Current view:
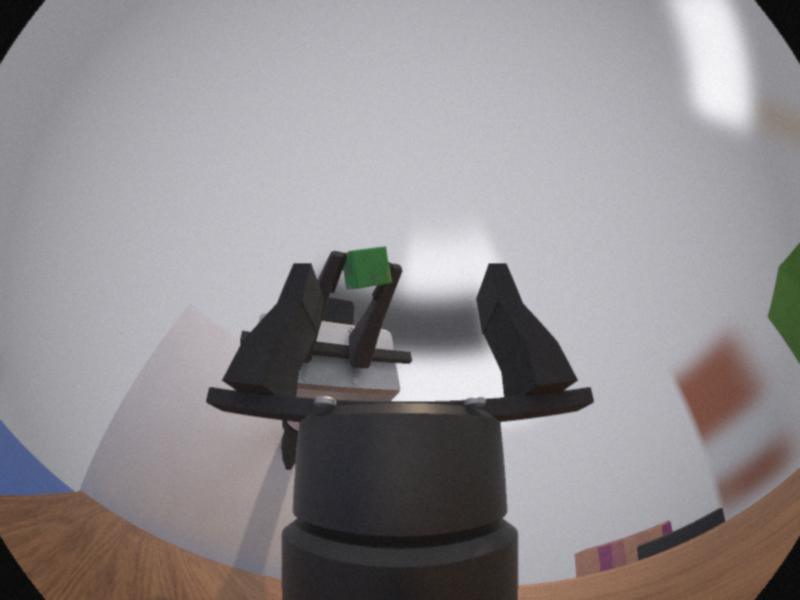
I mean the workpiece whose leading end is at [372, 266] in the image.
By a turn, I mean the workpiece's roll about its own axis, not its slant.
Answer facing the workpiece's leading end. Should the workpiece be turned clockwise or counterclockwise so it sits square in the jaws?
clockwise
